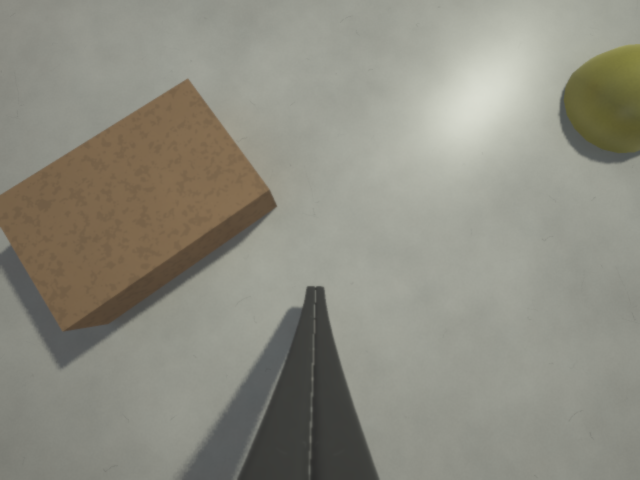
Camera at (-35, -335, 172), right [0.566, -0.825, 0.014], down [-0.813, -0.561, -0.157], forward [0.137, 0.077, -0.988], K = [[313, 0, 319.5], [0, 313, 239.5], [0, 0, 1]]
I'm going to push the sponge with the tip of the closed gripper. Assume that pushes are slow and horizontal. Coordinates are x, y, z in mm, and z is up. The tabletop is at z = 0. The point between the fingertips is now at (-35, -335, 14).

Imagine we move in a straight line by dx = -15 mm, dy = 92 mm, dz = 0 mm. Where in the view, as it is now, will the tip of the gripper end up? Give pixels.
(152, 211)

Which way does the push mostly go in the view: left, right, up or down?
left

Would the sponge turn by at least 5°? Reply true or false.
false
